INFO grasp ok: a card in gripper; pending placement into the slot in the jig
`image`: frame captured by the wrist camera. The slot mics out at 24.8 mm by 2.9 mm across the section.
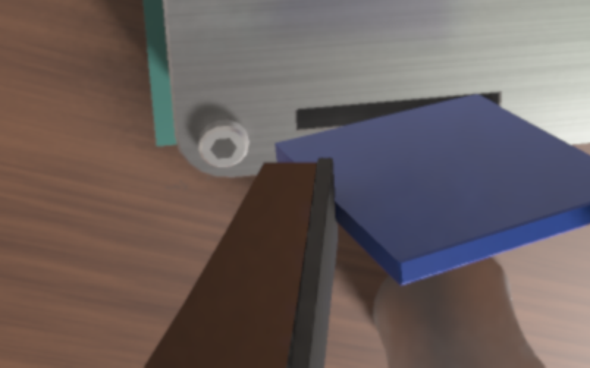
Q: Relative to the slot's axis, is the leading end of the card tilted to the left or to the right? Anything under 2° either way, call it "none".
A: Left

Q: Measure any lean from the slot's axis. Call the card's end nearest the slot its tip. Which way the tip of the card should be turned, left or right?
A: It should be turned to the right.

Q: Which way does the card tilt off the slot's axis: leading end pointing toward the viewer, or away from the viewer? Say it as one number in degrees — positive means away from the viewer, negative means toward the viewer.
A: 10

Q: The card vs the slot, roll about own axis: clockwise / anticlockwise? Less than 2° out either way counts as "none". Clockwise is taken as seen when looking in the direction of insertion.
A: none

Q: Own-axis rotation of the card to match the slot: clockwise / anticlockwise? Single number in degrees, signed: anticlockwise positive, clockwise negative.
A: -1

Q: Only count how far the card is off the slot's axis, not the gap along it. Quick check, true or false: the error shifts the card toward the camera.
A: True

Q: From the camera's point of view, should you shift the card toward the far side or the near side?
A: The far side

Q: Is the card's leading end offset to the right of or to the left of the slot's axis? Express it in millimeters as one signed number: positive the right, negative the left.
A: -2.6
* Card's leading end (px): (380, 125)
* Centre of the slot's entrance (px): (399, 111)
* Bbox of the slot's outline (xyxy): [295, 92, 500, 131]
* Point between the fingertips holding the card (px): (481, 195)
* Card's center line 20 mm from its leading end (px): (464, 185)
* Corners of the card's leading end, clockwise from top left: (273, 142), (476, 93), (477, 110), (276, 161)

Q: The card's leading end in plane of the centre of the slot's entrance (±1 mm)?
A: No
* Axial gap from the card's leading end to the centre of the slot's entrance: 10.8 mm
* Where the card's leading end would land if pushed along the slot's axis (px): (368, 76)
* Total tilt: 21°
